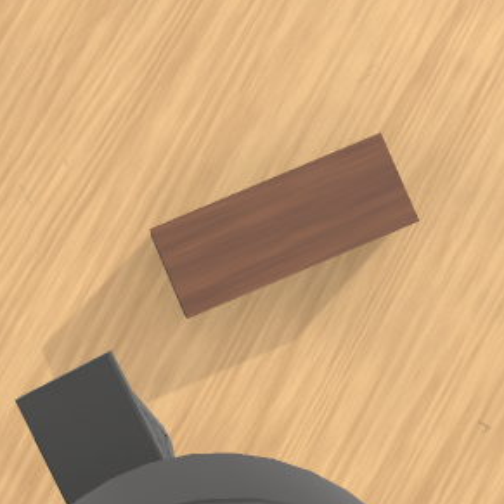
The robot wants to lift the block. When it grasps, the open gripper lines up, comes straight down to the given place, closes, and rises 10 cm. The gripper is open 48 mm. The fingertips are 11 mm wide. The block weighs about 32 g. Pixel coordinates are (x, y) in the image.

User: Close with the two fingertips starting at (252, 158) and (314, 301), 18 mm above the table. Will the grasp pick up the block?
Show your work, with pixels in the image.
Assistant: Way in: clear.
The fingers overlap it by 6 mm from their tips.
Width at the pads: 28 mm
Once gripped, the pads press on it head-on.
Weight: about 32 g
Center of mass: (278, 228), 0 mm horizontally from the middle of where it's gripped
The pads can hold that.
Answer: Yes
